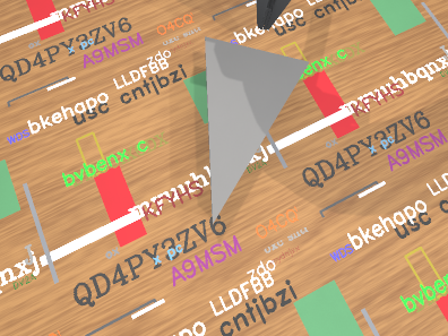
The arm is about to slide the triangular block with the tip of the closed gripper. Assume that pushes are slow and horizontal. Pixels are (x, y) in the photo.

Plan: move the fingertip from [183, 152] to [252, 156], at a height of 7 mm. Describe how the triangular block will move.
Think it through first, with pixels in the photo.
In the photo, it goes mostly right.
The center of mass is at [239, 112]. Projected to the push's height, it's at [237, 118].
The push's line passes below the center of mass.
Pushing right, below the center of mass, turns it counterclockwise.
Answer: It slides, and turns counterclockwise by about 45° (seen from above).
